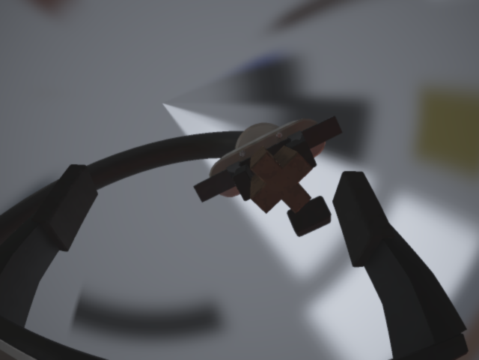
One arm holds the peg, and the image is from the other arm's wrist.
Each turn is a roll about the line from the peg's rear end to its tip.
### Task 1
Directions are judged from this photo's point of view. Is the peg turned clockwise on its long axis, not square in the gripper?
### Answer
no
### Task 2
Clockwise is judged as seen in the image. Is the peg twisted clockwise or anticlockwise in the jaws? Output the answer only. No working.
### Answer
anticlockwise
